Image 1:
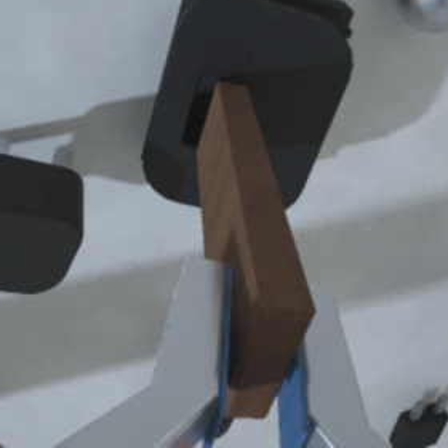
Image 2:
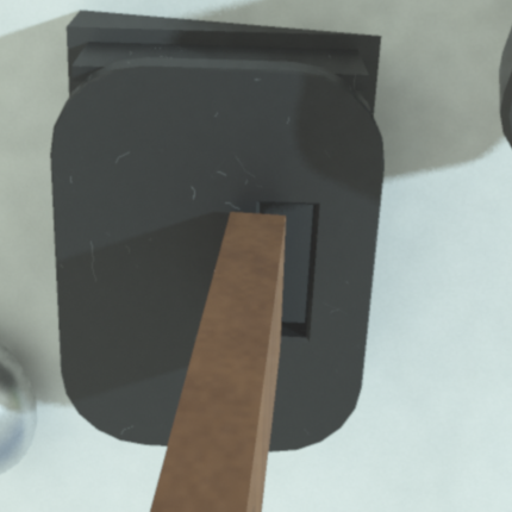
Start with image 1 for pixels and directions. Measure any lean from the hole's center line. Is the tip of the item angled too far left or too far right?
Too far left
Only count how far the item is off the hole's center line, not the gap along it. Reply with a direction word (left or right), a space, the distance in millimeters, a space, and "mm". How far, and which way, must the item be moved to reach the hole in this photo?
left 5 mm
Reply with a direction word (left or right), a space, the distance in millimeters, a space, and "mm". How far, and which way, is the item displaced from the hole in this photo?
right 5 mm
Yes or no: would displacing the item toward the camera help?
Yes
